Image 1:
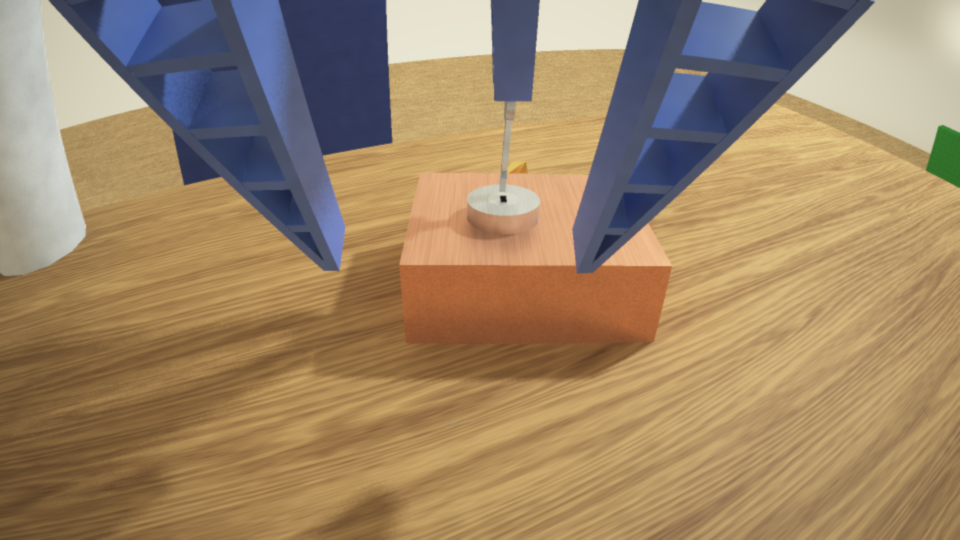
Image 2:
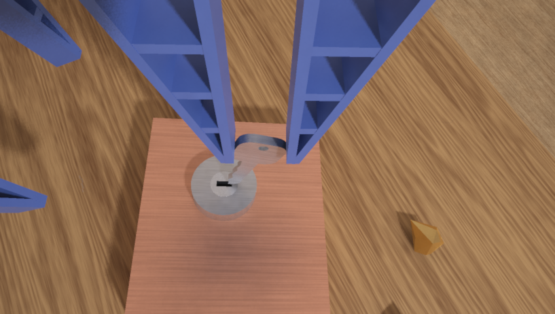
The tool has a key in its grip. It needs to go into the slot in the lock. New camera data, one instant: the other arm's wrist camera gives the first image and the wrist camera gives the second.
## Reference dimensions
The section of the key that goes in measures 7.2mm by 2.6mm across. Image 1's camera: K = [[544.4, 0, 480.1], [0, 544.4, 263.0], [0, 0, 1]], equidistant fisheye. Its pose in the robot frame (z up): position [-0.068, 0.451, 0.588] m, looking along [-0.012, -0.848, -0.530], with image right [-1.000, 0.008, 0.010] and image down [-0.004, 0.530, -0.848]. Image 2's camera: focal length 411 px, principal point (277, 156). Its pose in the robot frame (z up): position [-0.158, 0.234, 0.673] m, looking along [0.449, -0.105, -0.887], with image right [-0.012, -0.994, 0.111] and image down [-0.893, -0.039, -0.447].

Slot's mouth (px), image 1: (503, 199)
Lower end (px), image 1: (502, 191)
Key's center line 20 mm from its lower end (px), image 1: (506, 146)
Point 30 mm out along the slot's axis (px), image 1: (505, 132)
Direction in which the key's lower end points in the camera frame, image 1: [-0.08, 0.95, 0.29]
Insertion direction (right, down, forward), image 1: [-0.01, 0.85, 0.53]
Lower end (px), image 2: (230, 181)
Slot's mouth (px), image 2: (224, 183)
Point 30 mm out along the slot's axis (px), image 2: (223, 155)
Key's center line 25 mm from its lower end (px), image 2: (246, 163)
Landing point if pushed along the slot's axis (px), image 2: (230, 183)
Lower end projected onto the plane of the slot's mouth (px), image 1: (502, 196)

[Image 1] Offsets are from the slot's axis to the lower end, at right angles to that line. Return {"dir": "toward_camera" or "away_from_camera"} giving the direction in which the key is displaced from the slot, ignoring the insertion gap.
{"dir": "away_from_camera"}

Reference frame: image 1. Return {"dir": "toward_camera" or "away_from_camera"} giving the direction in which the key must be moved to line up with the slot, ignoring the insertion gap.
{"dir": "toward_camera"}

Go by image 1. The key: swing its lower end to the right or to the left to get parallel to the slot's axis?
Right

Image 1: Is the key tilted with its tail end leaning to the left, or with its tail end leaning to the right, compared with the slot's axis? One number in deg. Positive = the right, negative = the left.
3

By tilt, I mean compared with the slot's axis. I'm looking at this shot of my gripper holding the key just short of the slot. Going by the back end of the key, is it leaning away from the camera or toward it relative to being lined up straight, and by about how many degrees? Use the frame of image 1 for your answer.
Away from the camera, 15°

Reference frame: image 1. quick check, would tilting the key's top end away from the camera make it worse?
yes

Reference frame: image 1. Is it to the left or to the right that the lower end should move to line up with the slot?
Right

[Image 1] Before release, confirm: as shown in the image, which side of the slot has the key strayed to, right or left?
Left

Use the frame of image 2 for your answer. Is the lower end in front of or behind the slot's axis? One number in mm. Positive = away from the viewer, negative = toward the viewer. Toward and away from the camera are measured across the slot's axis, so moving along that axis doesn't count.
0.4
